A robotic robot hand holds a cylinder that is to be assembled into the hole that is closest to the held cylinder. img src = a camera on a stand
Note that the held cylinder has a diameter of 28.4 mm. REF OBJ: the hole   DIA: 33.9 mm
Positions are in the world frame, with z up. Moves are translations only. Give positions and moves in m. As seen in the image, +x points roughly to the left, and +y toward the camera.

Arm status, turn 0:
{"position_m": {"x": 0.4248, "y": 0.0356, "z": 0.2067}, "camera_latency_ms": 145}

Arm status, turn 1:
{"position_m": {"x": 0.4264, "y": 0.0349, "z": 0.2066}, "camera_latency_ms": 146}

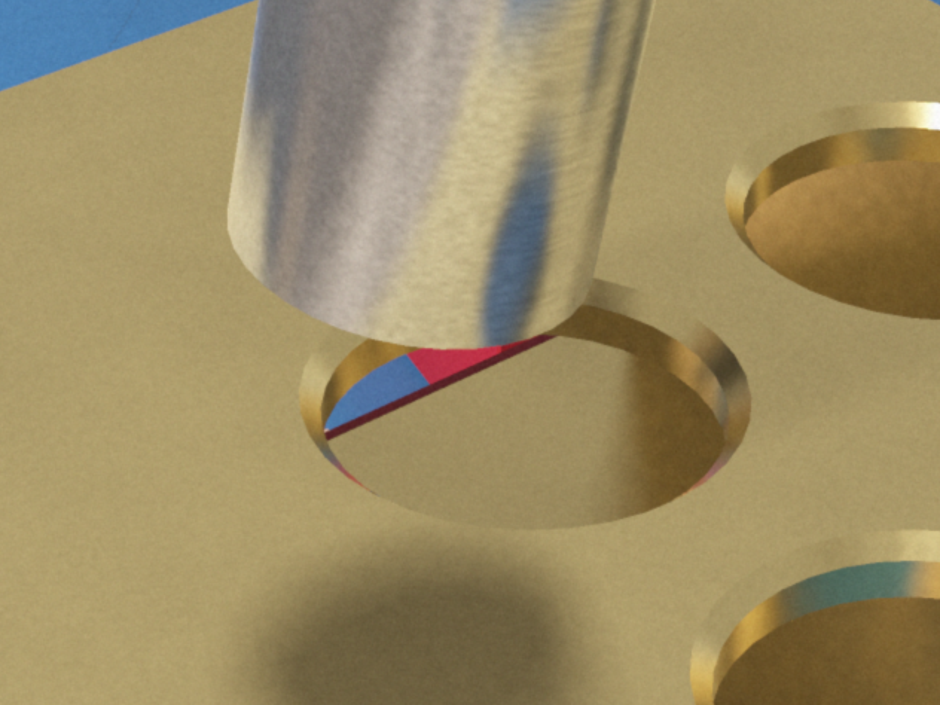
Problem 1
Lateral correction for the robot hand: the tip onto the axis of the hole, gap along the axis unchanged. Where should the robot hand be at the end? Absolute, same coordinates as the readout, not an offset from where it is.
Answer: {"x": 0.4167, "y": 0.0265, "z": 0.2066}
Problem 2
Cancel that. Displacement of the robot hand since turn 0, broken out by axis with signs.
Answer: {"x": 0.0016, "y": -0.0007, "z": -0.0001}
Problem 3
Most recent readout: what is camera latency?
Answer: 146 ms
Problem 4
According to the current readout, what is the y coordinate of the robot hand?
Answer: 0.0349 m
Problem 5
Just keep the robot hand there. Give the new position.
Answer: {"x": 0.4264, "y": 0.0349, "z": 0.2066}
